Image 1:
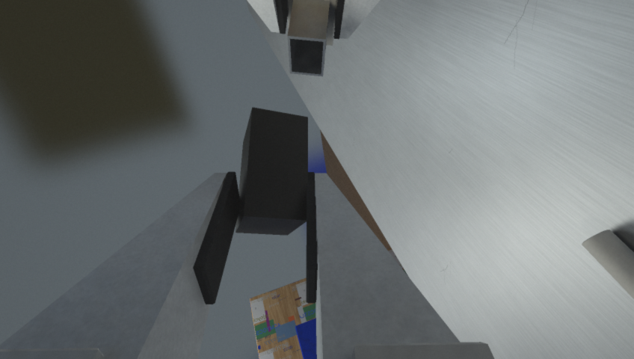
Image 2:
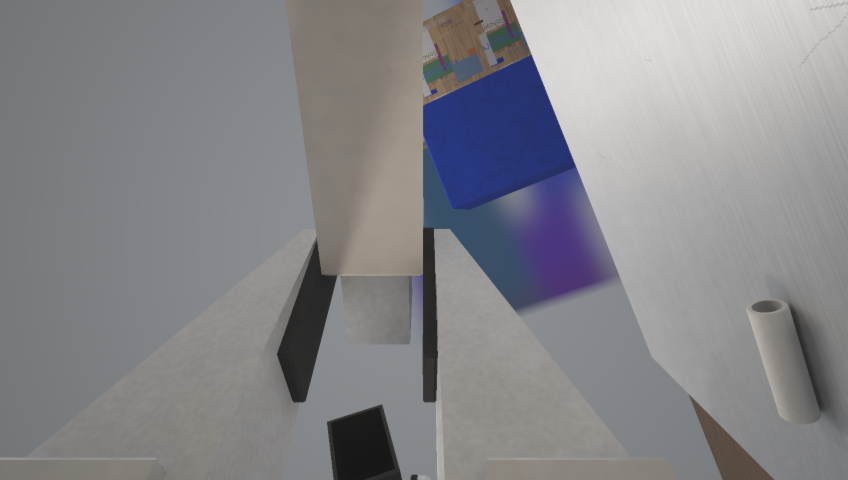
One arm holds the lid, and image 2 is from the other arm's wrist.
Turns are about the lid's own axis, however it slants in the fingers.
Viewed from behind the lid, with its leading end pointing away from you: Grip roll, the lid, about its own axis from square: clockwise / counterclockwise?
Clockwise
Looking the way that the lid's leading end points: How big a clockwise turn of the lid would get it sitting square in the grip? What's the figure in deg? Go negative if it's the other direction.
-17
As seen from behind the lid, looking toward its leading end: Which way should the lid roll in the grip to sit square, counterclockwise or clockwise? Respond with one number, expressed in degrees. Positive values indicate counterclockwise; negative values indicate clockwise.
17
